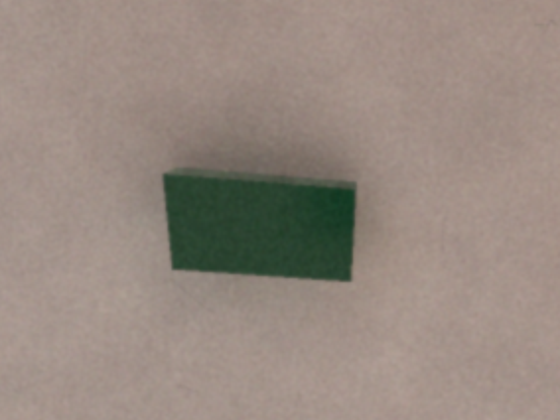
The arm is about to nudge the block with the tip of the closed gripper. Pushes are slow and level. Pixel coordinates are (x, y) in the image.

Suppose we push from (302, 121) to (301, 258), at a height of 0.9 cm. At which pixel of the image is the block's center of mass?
(264, 225)

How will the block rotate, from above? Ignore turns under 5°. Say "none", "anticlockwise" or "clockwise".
clockwise
